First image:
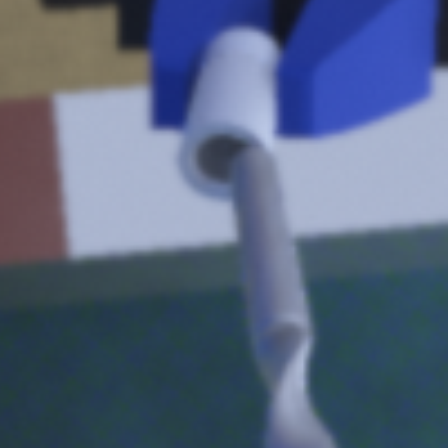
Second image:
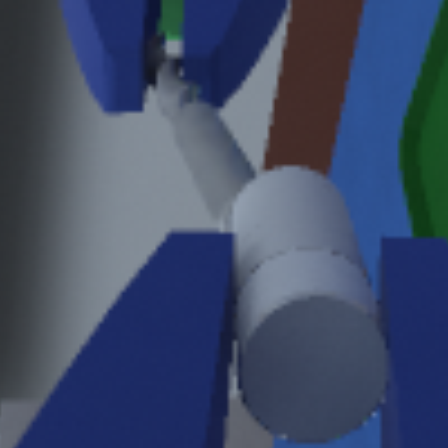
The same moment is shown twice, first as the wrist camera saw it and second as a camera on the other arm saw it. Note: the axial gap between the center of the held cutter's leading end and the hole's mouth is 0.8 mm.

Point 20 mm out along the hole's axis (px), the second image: (280, 173)
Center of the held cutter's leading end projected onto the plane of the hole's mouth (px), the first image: (253, 163)
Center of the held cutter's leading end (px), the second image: (250, 223)
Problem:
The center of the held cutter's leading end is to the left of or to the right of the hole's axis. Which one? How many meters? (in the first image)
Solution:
Right, 0.0052 m
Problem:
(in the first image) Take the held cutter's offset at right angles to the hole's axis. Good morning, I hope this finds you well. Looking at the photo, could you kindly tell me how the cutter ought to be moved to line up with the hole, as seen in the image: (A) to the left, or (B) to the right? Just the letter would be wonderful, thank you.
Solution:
A
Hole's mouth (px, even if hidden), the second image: (289, 225)
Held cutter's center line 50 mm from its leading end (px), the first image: (285, 362)
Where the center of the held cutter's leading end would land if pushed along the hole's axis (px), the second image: (250, 226)
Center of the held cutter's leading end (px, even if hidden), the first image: (252, 165)
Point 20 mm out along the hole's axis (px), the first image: (209, 229)
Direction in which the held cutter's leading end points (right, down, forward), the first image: [-0.17, -0.45, 0.88]
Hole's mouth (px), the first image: (223, 162)
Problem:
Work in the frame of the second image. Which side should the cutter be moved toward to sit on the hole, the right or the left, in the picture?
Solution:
right
